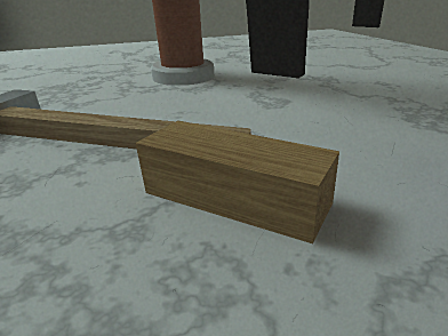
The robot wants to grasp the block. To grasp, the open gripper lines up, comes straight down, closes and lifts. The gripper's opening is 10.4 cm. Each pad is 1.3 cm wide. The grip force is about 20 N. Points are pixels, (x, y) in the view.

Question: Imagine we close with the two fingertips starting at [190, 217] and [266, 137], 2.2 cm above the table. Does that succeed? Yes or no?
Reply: Yes
